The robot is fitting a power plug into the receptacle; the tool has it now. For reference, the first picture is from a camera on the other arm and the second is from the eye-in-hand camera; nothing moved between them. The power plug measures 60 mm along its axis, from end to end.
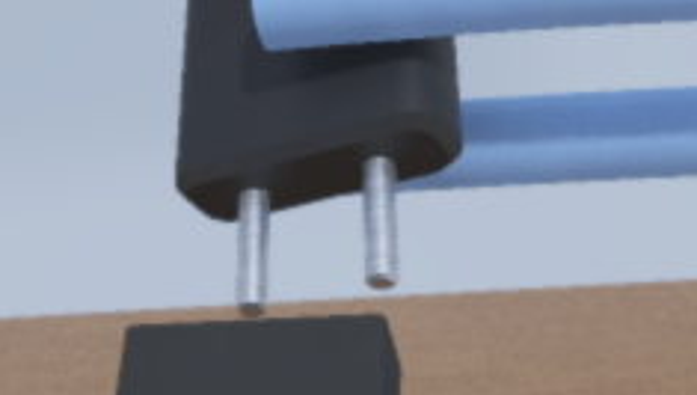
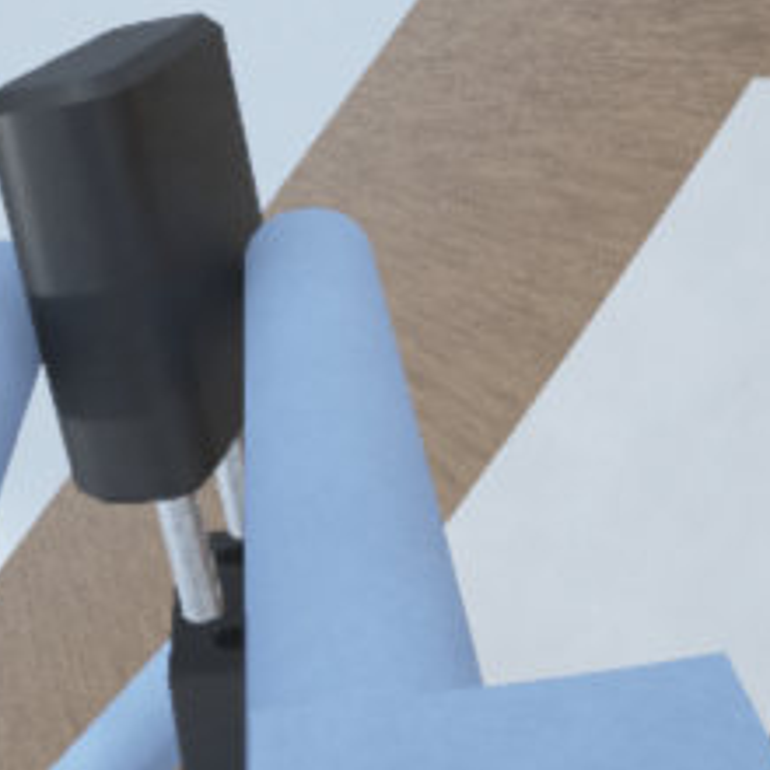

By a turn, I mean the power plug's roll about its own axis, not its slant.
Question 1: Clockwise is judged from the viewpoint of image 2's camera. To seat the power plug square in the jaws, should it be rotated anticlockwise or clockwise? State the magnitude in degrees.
14.4° anticlockwise

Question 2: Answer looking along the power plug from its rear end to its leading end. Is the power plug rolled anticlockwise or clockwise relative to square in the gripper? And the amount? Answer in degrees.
14.4° clockwise

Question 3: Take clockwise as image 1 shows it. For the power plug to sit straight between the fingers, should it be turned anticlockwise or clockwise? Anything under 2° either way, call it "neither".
clockwise

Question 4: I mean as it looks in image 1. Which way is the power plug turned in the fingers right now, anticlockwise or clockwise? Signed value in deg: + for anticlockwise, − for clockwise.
14.4
